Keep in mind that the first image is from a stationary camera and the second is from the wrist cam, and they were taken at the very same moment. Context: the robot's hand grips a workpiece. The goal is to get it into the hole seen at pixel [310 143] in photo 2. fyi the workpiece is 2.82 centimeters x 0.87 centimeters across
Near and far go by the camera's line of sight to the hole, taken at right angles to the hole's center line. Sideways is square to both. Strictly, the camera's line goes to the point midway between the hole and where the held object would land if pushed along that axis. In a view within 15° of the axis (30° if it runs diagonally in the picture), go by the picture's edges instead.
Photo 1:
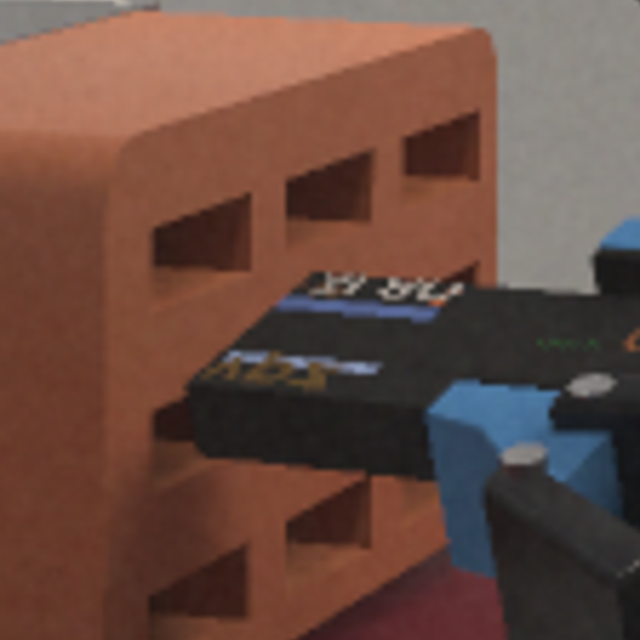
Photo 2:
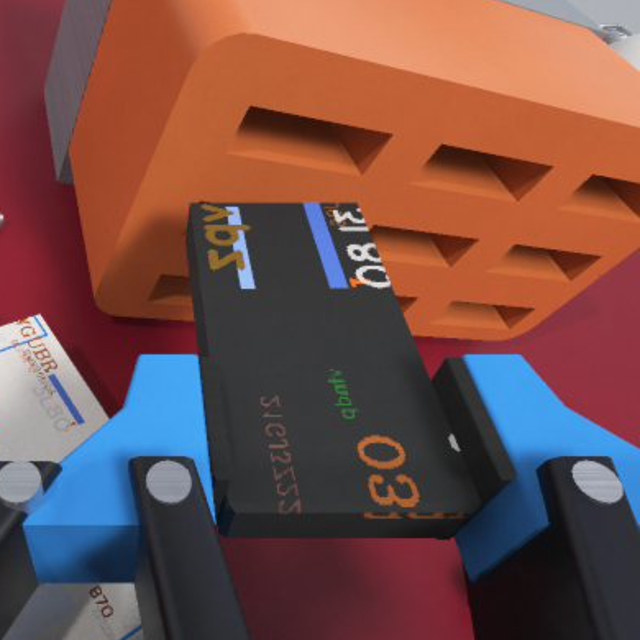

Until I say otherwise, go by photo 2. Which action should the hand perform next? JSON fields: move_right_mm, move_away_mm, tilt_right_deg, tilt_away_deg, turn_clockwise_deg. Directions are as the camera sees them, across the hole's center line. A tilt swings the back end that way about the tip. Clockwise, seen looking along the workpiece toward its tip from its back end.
{"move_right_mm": 11.8, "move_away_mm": -3.3, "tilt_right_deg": 6, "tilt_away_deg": 8, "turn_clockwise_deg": 17}

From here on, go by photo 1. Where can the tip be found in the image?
(251, 361)

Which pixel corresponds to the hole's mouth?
(202, 251)

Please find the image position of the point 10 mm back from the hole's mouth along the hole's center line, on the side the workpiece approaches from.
(285, 256)

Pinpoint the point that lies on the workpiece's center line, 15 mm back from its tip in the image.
(367, 372)

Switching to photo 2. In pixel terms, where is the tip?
(267, 219)

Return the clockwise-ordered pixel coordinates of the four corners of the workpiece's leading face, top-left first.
(193, 203), (349, 203), (338, 234), (189, 234)

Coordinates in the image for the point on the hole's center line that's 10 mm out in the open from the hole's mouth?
(331, 181)

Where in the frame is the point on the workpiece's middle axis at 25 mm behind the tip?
(295, 329)

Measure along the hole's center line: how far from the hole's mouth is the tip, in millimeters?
8.2 mm

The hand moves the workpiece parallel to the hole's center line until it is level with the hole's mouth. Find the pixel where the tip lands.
(254, 188)

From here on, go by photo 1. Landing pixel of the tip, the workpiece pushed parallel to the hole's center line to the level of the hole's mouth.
(183, 356)
